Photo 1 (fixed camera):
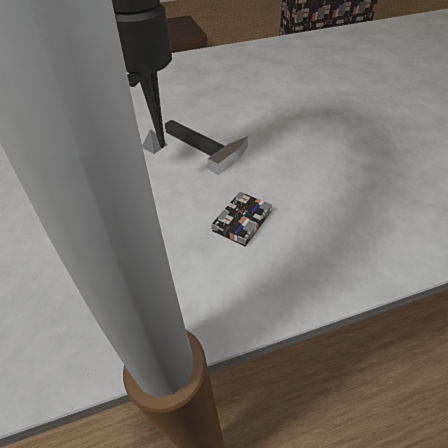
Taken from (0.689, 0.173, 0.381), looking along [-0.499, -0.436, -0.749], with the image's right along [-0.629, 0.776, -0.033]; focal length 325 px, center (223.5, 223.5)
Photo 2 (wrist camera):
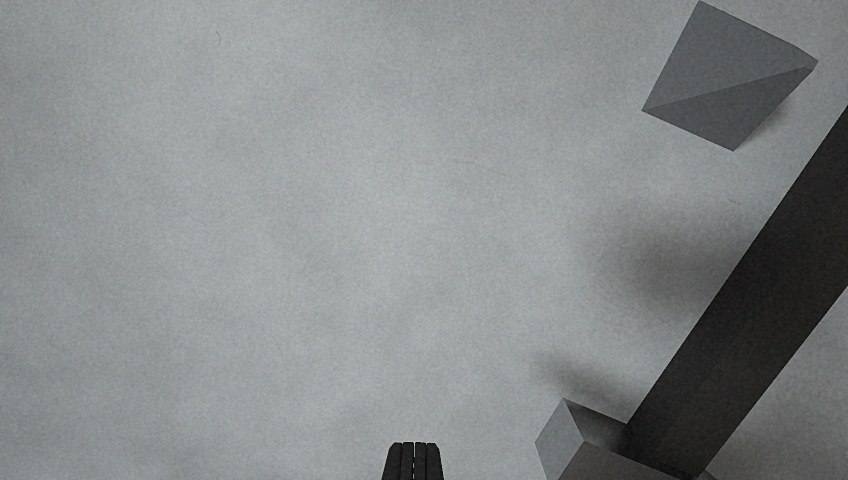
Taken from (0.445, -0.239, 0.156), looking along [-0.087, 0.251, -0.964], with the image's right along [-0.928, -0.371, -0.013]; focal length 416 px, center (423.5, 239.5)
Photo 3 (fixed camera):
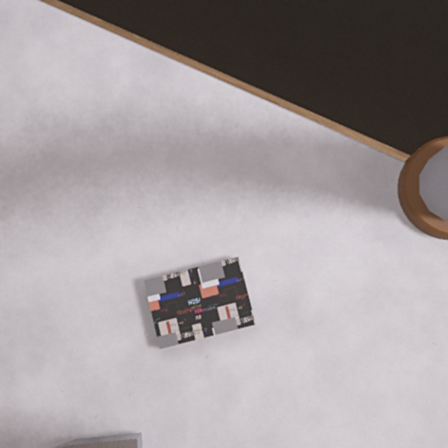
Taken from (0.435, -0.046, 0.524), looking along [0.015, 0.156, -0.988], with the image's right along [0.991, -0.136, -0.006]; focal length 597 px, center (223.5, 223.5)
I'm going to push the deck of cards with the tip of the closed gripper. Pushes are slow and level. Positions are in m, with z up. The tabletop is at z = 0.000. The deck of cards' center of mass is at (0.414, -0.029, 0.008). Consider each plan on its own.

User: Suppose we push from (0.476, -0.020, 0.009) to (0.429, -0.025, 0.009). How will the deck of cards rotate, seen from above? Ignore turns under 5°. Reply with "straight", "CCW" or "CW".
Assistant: straight

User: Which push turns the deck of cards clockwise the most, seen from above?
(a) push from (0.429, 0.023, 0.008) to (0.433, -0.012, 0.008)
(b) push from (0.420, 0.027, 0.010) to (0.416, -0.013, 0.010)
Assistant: (a)

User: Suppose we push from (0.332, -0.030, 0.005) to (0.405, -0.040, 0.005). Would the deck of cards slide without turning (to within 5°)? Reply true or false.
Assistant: false

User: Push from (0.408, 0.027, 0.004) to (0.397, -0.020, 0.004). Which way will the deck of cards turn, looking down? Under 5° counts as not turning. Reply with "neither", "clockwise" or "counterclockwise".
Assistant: counterclockwise

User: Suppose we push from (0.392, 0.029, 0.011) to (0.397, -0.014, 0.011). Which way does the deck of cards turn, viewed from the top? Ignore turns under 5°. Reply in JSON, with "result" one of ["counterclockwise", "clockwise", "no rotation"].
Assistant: {"result": "counterclockwise"}

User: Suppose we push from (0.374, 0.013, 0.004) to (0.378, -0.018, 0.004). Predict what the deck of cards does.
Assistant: It slides, and turns counterclockwise by about 15° (seen from above).
